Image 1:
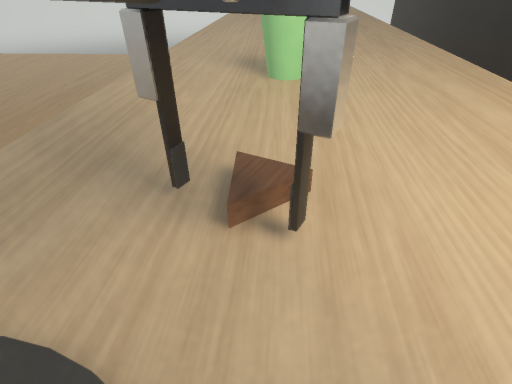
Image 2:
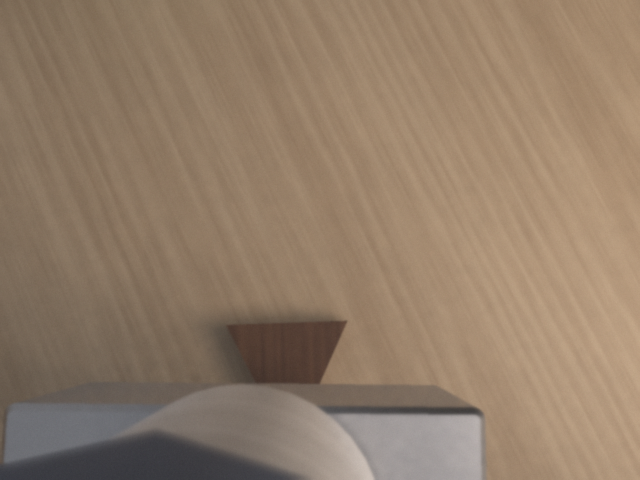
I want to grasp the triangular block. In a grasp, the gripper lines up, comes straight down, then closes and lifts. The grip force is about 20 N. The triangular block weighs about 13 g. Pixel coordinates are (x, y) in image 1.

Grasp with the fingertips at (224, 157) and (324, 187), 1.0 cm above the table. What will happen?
It's held firmly, and lifts cleanly.
